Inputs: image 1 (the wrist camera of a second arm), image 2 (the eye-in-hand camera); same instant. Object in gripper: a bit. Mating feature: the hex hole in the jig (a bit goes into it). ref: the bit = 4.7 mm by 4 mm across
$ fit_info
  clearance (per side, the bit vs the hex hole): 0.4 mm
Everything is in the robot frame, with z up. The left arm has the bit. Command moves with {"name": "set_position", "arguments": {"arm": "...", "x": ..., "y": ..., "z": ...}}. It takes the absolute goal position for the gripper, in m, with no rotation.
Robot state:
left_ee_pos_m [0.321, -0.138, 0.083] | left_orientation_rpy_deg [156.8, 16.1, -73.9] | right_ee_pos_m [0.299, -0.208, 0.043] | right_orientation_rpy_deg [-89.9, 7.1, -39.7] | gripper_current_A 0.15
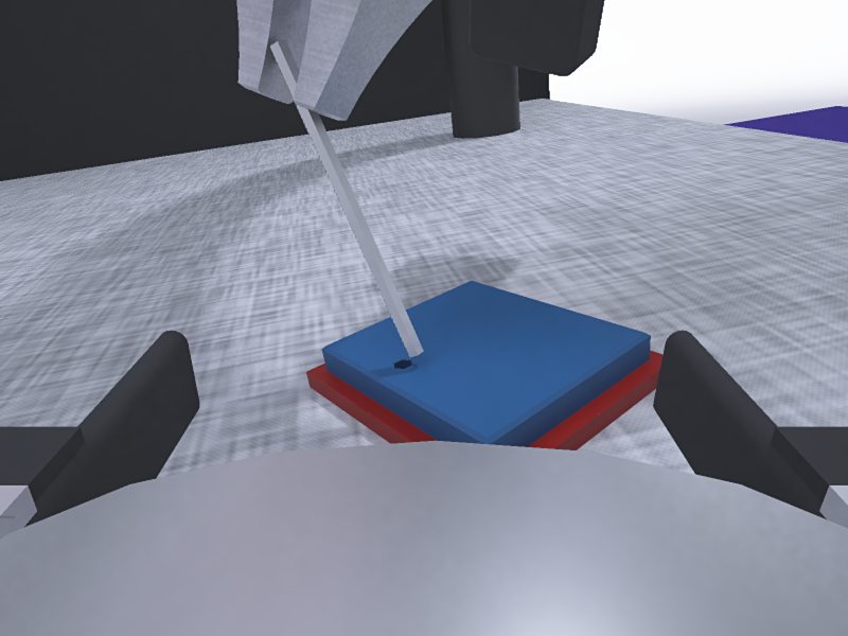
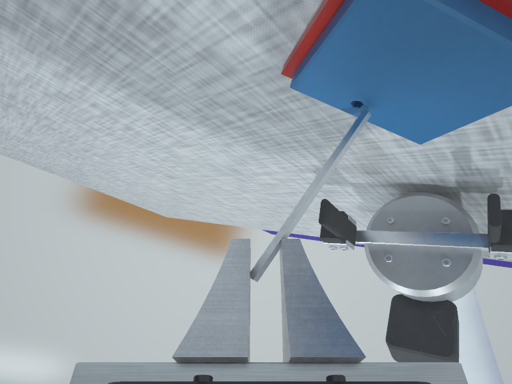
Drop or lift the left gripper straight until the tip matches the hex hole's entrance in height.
{"name": "set_position", "arguments": {"arm": "left", "x": 0.321, "y": -0.138, "z": 0.080}}
